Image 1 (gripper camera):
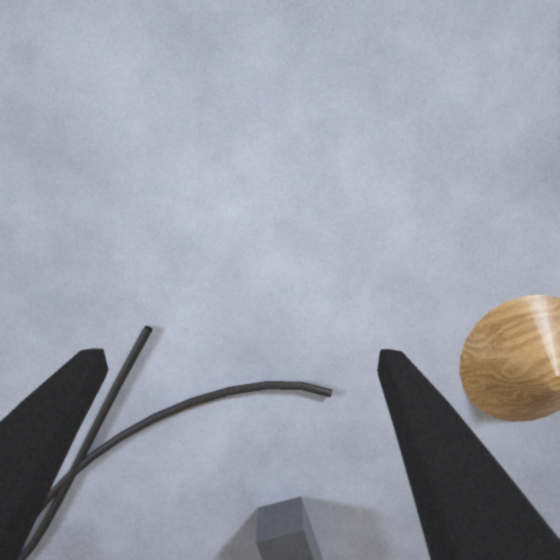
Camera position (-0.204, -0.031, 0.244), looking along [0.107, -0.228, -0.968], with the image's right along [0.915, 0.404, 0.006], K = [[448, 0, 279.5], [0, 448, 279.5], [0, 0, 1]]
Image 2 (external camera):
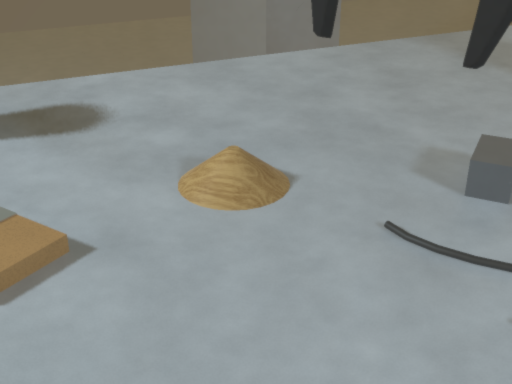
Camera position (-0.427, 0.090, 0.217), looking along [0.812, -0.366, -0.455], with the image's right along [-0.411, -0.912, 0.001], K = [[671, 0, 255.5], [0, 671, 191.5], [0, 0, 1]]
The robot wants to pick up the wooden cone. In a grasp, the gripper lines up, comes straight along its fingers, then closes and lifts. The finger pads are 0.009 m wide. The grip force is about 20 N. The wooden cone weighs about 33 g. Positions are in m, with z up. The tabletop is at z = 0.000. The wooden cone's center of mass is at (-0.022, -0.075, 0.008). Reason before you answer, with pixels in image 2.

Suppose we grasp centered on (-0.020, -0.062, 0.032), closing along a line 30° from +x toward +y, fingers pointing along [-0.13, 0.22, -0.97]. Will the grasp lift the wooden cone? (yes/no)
Open fingertips: (177, 134) and (255, 157)
Their height above the table: 0.032 m
Way in: clear.
Between the pads: nothing. They close 0.005 m short of it.
Answer: no
